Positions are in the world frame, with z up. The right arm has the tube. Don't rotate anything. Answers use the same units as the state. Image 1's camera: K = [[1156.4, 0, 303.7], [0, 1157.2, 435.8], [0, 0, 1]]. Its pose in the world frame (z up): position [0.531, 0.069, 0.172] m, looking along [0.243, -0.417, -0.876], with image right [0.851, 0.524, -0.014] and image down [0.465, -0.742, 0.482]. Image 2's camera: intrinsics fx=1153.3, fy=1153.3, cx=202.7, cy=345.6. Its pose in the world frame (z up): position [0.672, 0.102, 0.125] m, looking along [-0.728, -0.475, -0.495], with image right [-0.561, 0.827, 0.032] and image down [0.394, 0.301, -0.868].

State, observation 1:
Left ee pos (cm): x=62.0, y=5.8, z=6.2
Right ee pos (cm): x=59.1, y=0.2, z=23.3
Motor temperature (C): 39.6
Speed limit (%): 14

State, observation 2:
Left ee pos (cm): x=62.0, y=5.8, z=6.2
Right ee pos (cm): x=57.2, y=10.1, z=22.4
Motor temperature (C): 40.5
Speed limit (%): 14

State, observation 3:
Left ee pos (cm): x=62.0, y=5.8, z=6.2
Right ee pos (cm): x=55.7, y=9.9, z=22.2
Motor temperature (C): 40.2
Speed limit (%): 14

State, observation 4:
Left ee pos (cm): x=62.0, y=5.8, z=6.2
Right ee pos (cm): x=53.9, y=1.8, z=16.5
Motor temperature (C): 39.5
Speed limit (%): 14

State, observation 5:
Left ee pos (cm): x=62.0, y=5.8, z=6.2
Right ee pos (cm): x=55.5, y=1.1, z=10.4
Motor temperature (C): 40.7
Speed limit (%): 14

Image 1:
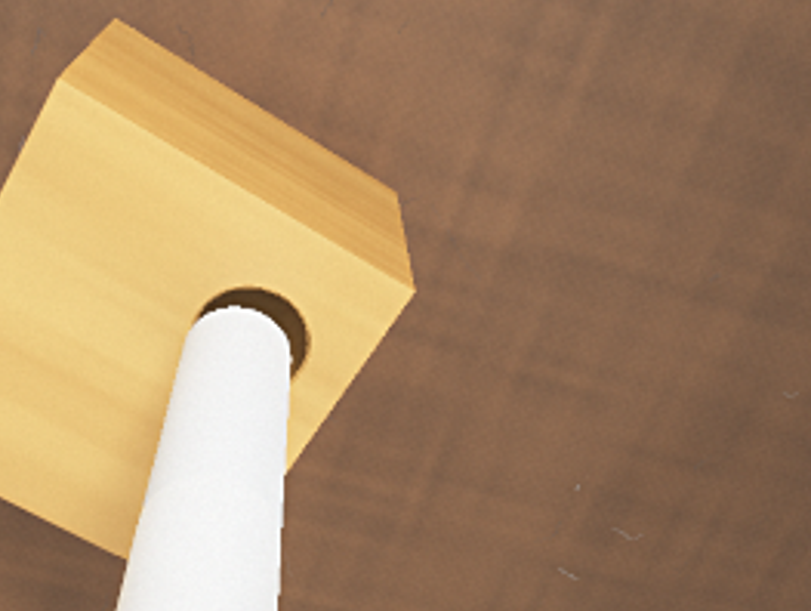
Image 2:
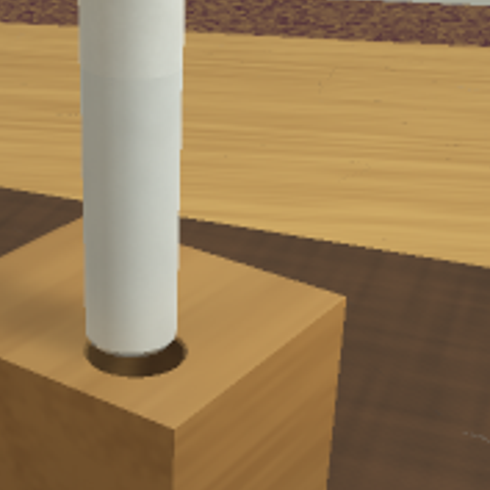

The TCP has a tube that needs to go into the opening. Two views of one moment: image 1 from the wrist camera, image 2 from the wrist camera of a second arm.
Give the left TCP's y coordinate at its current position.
5.8
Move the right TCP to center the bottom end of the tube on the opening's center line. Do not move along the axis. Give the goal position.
x=55.6, y=1.2, z=10.4
